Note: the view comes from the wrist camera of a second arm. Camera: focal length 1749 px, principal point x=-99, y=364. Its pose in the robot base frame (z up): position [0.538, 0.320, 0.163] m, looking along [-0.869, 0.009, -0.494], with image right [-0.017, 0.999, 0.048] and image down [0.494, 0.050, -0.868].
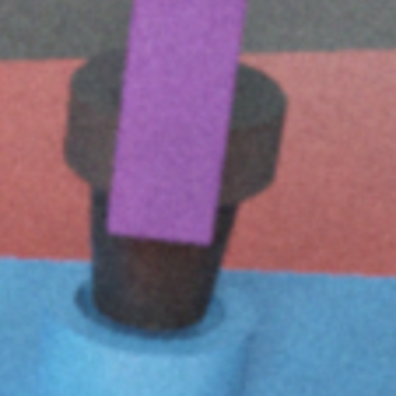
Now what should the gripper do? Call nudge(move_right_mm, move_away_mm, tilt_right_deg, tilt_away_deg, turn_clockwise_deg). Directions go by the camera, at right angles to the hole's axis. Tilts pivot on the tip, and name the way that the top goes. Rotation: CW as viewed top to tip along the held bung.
nudge(0.0, 0.0, 0, 0, 0)

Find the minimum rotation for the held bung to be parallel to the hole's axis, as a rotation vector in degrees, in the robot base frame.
[0, 0, 0]

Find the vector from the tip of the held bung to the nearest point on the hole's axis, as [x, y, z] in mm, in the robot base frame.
[0.0, 0.0, 0.0]

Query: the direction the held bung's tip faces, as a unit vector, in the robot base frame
[0.00, 0.00, -1.00]

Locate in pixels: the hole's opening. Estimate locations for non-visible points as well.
x=149, y=304

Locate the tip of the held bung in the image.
x=149, y=303

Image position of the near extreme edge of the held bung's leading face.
x=146, y=330

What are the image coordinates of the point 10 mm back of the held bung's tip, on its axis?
x=157, y=246

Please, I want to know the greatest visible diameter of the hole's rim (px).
152 px

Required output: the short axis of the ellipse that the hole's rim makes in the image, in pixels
68 px

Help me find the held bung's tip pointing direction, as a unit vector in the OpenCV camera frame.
[-0.05, 0.87, 0.49]

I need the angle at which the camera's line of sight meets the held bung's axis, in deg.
63.1 degrees

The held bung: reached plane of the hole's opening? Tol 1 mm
yes

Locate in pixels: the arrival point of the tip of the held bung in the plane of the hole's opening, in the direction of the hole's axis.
x=149, y=304

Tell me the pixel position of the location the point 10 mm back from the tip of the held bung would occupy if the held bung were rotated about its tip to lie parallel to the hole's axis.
x=157, y=245
